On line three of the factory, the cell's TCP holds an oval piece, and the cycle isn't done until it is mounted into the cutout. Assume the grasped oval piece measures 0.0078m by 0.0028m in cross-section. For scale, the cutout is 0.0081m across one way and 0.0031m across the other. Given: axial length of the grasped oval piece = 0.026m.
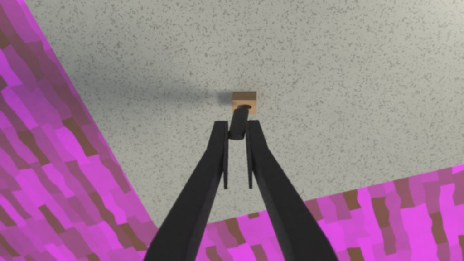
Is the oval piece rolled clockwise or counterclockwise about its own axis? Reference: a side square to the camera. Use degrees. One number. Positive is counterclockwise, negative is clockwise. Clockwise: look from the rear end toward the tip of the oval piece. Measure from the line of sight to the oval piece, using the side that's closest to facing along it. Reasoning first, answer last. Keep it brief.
Across its tip, its midline runs from [234, 110] to [248, 110]
Square to the camera, that would run from [234, 108] to [248, 111]
So it's rolled about 12° counterclockwise
Answer: +12

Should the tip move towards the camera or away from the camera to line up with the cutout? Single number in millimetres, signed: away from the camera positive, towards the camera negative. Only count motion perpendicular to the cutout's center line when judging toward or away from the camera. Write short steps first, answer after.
Tip at [241, 110], cutout at [244, 107]
Gap along the axis ≈ 8.8 mm
Pushed straight in, it lands at [242, 103]
Its miss has a component of 3.7 px towards the camera
Scale that way ≈ 1.72 px/mm
Offset = 3.7 / 1.72 = 2.2 mm
Answer: +2.2

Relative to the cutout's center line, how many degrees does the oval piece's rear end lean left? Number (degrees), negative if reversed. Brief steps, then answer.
Tip at [241, 110]
20 mm back along its center line: [237, 131]
If it were straight, that would be at [240, 128]
The difference has a component of 2.9 px left
At about 2.17 px/mm, that's 2.9 / 2.17 = 1.3 mm
Its rear end leans asin(1.3 / 20) = 4° that way, so its tip points right
Answer: +4

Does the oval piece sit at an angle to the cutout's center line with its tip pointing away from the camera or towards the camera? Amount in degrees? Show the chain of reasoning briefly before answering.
Tip at [241, 110]
20 mm back along its center line: [237, 131]
If it were straight, that would be at [240, 128]
The difference has a component of 2.9 px away from the camera
At about 1.91 px/mm, that's 2.9 / 1.91 = 1.5 mm
Its rear end leans asin(1.5 / 20) = 4° that way, so its tip points towards the camera
Answer: towards, 4°

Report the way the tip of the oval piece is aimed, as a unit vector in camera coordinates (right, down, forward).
[0.13, -0.53, 0.84]
